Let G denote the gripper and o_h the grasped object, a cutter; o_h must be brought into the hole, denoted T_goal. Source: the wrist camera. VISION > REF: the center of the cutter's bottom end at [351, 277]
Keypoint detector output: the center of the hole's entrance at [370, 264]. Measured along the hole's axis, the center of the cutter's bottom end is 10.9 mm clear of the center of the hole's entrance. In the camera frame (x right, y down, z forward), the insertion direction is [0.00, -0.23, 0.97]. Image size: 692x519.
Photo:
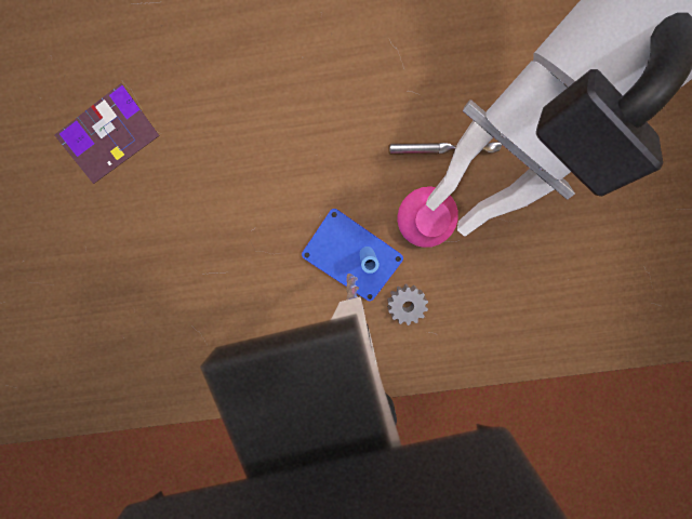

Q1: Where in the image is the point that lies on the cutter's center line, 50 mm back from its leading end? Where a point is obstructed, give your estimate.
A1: [353, 297]
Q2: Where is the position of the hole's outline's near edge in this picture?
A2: [369, 259]
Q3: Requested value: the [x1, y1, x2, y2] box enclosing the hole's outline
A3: [364, 259, 375, 270]
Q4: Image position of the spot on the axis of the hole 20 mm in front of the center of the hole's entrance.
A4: [371, 270]
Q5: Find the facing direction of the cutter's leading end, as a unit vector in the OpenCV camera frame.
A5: [-0.01, -0.23, 0.97]
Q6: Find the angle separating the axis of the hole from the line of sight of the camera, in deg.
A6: 15 deg
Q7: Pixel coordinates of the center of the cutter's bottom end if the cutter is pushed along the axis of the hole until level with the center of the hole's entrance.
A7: [351, 273]
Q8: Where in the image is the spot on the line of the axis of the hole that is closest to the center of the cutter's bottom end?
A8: [371, 268]
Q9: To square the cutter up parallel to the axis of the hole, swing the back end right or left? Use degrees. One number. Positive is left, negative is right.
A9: 0
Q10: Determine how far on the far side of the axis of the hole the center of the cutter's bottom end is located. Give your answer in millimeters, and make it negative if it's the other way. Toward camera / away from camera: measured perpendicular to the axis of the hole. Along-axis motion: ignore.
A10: +5.5
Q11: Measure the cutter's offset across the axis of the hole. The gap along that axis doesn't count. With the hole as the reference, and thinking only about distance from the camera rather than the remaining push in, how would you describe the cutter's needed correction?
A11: Closer to the camera
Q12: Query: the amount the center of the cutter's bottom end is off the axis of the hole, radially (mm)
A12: 18.3 mm
